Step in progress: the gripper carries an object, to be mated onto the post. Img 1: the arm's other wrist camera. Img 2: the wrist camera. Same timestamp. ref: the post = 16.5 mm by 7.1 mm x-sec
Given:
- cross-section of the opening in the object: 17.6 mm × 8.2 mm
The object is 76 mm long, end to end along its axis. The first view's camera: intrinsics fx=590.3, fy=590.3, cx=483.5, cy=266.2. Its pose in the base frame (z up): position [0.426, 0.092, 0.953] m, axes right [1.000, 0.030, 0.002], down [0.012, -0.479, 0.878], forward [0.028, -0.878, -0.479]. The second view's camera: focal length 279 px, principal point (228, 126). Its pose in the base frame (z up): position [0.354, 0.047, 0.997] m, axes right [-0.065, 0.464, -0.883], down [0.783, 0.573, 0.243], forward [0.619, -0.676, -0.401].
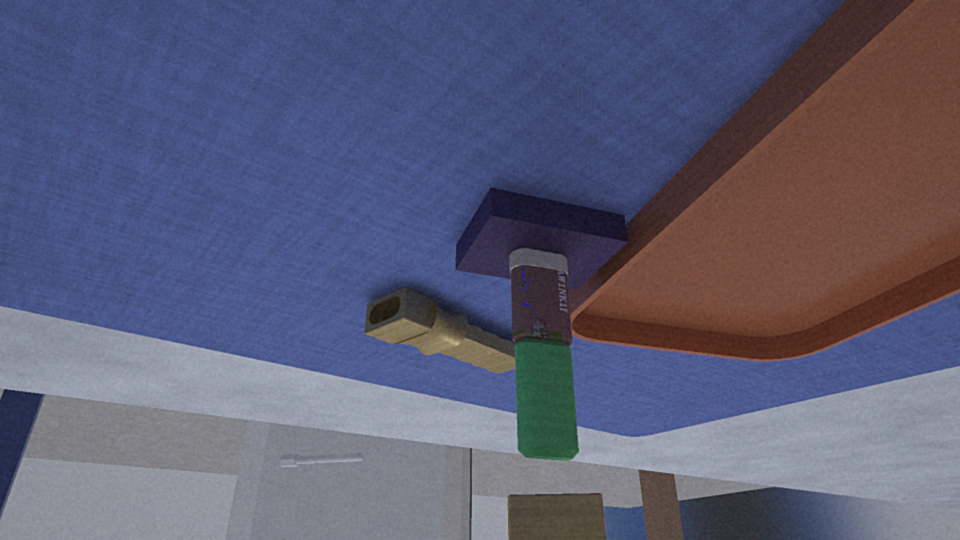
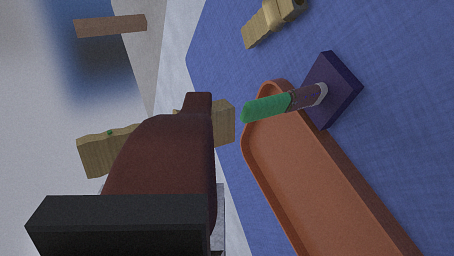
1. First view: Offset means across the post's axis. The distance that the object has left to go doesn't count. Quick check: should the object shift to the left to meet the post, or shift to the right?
It should shift to the left.

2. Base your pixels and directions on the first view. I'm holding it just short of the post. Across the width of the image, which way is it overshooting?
To the right.

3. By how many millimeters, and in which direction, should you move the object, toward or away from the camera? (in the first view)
2 mm away from the camera

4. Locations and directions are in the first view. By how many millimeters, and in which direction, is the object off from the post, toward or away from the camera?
2 mm toward the camera

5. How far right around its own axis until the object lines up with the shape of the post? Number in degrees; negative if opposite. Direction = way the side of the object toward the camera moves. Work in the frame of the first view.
25.7

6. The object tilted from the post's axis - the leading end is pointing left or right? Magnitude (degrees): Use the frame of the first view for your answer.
0.0°

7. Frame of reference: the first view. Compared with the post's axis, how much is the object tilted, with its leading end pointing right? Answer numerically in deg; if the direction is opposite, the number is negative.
0.0
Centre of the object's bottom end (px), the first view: (554, 497)
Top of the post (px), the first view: (548, 458)
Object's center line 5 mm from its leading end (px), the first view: (555, 519)
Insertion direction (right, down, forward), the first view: [0.00, -0.88, 0.48]
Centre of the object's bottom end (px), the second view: (229, 120)
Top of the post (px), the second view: (243, 113)
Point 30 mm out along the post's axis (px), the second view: (194, 126)
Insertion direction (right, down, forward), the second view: [0.88, -0.24, 0.40]
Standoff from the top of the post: 10 mm
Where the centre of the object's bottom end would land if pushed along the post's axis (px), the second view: (244, 116)
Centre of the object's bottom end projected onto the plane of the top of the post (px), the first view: (552, 456)
